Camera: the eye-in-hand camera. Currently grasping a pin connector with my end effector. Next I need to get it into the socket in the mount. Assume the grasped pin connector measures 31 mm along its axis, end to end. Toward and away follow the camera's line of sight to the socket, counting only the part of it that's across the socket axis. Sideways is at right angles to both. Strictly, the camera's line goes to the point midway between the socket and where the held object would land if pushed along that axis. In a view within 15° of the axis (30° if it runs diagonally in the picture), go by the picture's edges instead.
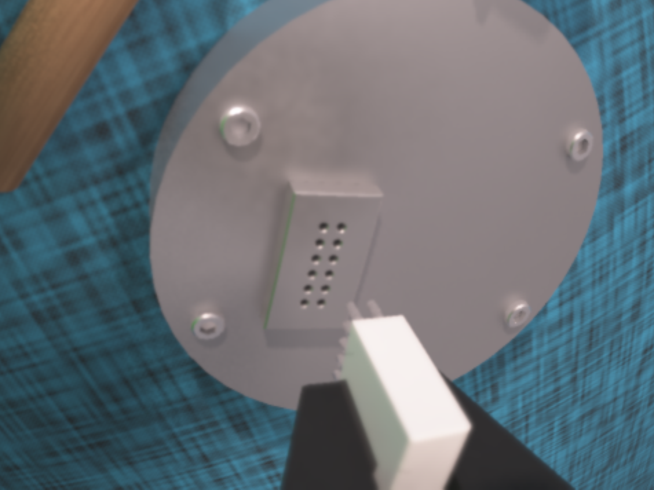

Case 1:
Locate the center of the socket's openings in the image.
[322, 267]

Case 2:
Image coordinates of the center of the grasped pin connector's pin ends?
[351, 348]

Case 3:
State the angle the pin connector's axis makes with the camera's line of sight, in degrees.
44°

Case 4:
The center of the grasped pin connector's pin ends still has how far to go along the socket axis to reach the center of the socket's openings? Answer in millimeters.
20.9 mm

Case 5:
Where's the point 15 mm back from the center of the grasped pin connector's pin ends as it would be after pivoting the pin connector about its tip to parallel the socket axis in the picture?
[378, 413]

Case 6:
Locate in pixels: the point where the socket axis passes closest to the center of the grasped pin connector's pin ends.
[353, 338]

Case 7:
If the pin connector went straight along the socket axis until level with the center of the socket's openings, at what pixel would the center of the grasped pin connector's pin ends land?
[321, 276]

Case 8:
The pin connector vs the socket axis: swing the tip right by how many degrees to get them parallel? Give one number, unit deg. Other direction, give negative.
2

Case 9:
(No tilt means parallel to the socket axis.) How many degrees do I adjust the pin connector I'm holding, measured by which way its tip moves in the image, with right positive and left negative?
2°

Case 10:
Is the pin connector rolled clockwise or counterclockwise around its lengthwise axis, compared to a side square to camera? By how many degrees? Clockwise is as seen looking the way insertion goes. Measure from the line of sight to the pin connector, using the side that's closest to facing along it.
Clockwise, 28°

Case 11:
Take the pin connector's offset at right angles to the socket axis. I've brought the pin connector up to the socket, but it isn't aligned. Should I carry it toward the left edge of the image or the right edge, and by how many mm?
The right edge, 1.0 mm

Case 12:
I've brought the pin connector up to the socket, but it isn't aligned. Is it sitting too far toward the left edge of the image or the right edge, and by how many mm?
The left edge, 1.0 mm

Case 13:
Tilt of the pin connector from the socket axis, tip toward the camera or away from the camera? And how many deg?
Away, 3°

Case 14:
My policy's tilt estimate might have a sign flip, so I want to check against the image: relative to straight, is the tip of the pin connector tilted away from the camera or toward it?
The tip is tilted away from the camera.

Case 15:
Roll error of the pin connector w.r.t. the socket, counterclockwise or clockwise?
Counterclockwise

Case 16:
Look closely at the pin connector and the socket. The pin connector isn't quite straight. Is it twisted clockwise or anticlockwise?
anticlockwise

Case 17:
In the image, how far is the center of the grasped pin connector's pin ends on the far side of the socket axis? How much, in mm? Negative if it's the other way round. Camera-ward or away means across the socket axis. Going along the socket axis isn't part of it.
2.0

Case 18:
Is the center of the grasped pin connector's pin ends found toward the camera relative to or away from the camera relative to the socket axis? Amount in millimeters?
Away, 2.0 mm
